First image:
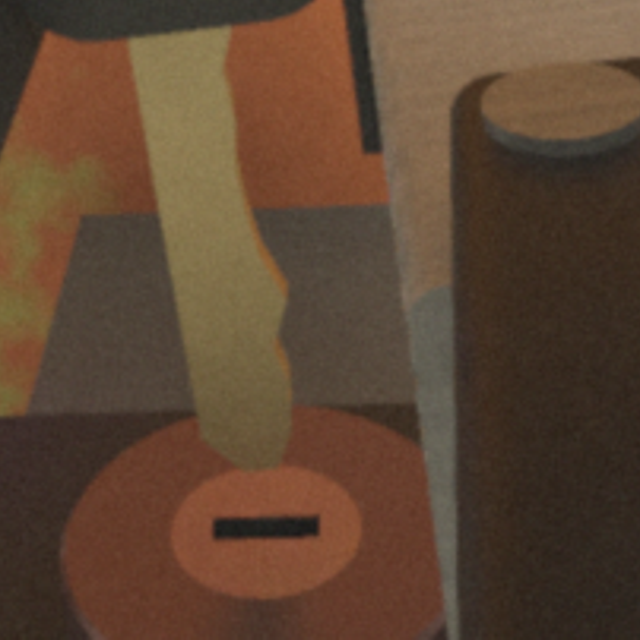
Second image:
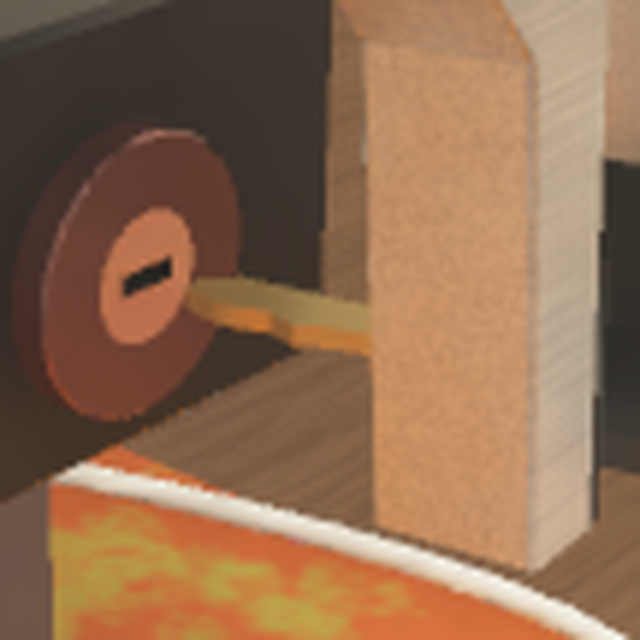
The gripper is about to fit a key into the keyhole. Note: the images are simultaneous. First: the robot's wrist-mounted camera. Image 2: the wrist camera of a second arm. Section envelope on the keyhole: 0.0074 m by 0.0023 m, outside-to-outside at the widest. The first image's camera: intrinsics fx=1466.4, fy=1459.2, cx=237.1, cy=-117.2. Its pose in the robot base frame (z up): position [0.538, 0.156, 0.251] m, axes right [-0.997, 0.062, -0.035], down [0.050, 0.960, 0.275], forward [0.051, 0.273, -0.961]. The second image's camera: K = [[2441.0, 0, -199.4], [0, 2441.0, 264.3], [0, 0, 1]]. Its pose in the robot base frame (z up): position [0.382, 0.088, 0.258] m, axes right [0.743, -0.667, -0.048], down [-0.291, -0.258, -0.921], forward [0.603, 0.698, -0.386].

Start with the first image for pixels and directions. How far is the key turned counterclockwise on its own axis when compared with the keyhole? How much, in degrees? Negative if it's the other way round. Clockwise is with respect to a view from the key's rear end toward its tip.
0
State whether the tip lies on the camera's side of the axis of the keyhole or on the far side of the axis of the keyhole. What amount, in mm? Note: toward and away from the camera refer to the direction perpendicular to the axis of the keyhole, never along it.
0 mm
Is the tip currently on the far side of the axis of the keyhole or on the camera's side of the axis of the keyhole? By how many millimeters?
0 mm
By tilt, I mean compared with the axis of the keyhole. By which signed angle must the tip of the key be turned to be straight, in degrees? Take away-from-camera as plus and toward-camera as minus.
-2°
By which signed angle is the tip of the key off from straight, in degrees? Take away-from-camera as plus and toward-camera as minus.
+2°
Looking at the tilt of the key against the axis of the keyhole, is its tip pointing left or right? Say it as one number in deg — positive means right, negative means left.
5
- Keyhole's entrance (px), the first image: [266, 528]
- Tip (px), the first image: [261, 460]
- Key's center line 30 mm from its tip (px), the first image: [193, 62]
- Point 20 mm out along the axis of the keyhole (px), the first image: [248, 270]
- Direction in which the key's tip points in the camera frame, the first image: [0.14, 0.94, 0.31]
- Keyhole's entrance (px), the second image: [146, 277]
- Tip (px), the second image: [192, 292]
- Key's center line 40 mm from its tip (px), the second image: [599, 390]
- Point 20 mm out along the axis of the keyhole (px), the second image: [320, 336]
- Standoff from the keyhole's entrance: 5 mm
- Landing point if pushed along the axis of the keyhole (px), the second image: [146, 277]
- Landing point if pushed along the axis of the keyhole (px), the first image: [266, 528]
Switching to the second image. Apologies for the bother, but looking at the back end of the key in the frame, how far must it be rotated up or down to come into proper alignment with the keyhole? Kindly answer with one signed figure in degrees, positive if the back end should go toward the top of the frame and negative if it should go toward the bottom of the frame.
-5°
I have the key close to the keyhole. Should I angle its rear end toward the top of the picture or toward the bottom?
Bottom
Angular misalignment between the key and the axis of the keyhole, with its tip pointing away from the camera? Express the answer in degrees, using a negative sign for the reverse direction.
-3
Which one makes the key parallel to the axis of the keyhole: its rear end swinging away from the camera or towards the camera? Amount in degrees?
Towards, 3°
